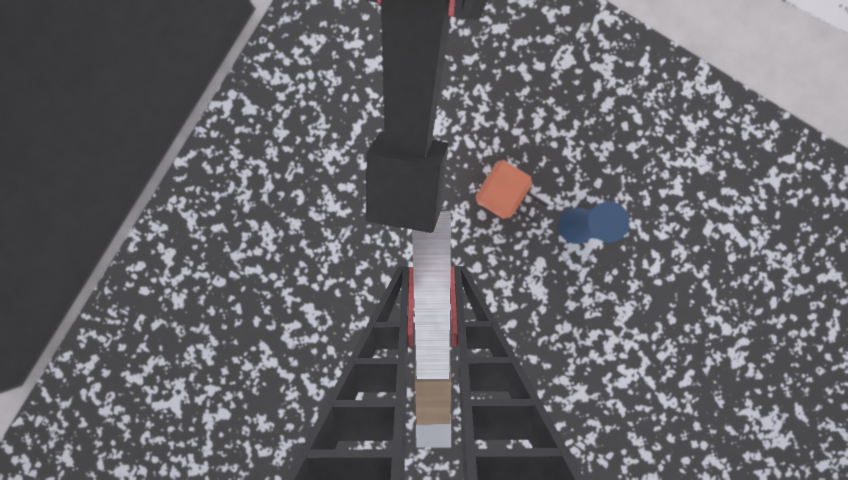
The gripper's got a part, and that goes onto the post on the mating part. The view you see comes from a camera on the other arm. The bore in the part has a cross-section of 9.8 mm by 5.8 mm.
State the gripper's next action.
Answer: Tilt the part's tail end 5° to the left, pivoting on its leading end. Twist it 11° anticlockwise, as seen from its tail end. Shift the part 6.2 mm to the right and 3.7 mm further from the camera. Then push it straight on.
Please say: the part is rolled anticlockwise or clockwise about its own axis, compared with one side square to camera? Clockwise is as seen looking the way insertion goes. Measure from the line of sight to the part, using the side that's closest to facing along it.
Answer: Clockwise
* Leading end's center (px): (404, 214)
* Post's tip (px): (431, 217)
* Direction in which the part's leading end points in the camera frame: [-0.08, 0.82, 0.57]
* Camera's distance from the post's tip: 14.2 cm
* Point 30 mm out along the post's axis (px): (430, 94)
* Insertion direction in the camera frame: [0.01, 0.82, 0.57]
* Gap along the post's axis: 3.2 mm
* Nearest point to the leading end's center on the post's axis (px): (431, 205)
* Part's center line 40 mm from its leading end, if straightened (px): (397, 35)
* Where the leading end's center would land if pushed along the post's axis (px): (404, 226)
